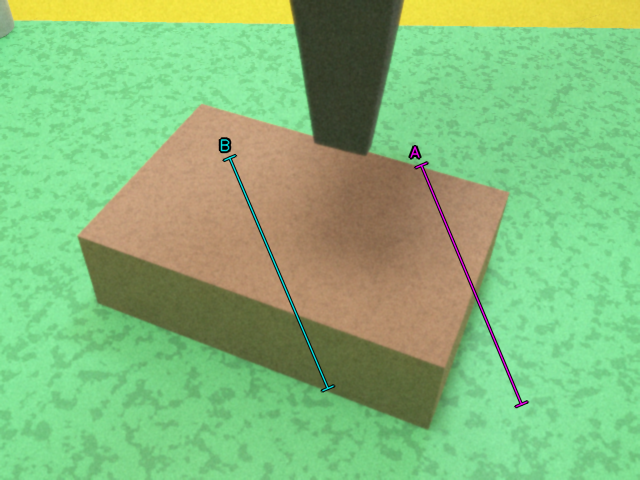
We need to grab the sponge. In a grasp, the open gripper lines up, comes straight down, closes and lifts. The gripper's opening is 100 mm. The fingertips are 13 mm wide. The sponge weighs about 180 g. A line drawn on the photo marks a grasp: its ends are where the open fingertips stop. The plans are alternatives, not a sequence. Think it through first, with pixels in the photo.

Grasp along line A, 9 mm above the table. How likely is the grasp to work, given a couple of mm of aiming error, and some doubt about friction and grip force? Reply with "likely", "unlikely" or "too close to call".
Open fingertips: (421, 165) and (521, 404)
Way in: clear.
The fingers overlap it by 21 mm from their tips.
They meet a corner or a slope.
That's too steep for friction to hold.
Answer: unlikely

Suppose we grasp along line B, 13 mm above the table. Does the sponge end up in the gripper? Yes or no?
Open fingertips: (229, 157) and (327, 388)
Way in: a finger hits the sponge at (208, 116).
Answer: No
